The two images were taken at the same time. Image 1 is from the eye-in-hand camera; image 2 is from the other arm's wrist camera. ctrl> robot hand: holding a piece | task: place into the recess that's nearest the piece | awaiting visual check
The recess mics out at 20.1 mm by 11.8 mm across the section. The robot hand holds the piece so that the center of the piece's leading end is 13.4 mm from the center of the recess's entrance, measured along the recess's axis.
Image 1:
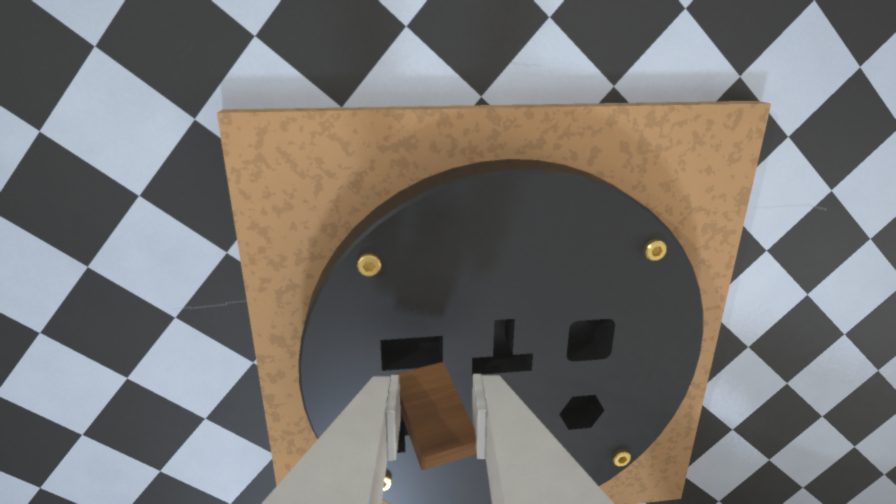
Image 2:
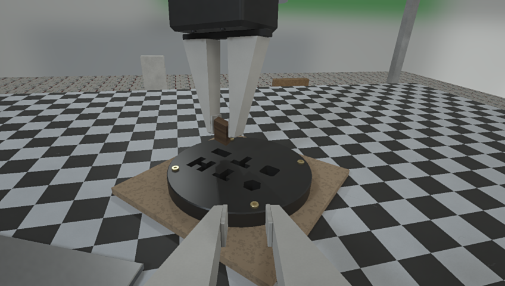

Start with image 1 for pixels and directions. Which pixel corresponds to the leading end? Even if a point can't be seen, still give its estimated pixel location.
[417, 374]
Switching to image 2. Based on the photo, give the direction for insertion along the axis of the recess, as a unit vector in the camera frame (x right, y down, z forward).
[-0.04, 0.90, 0.43]
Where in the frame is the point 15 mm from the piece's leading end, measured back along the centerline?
[222, 130]
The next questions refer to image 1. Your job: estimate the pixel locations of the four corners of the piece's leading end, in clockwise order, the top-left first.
[394, 374], [440, 362], [439, 375], [394, 387]
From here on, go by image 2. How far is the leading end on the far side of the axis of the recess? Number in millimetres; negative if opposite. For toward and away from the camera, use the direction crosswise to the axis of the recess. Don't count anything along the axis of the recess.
0.4
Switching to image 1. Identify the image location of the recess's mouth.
[412, 353]
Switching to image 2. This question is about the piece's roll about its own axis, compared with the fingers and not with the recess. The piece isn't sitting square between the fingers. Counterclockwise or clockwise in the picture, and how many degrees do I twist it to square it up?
Counterclockwise, 2°
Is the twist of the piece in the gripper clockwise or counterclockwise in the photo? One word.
clockwise
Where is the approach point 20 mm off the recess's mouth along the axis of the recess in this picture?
[221, 135]
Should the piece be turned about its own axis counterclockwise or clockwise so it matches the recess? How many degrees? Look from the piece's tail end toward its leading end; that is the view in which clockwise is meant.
1 deg clockwise
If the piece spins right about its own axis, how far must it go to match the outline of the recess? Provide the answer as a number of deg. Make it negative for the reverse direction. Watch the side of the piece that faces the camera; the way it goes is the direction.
-1
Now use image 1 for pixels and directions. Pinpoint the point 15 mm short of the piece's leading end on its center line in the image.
[434, 414]
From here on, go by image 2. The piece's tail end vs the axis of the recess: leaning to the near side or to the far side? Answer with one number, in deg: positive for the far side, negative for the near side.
-20
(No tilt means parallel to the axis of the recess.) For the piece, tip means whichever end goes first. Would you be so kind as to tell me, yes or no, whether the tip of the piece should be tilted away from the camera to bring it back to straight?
No
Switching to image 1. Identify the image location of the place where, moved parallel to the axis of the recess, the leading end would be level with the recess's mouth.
[414, 350]
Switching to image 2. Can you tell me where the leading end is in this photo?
[222, 141]
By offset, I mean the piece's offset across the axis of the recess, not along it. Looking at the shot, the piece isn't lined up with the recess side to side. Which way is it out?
Right
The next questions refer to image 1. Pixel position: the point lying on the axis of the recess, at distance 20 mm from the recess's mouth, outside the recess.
[417, 391]
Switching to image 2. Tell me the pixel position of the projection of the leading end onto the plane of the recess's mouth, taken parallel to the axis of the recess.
[222, 152]
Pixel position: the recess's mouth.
[221, 152]
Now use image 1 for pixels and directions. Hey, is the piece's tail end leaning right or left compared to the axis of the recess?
Right
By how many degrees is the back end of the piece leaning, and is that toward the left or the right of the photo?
12°, toward the right.
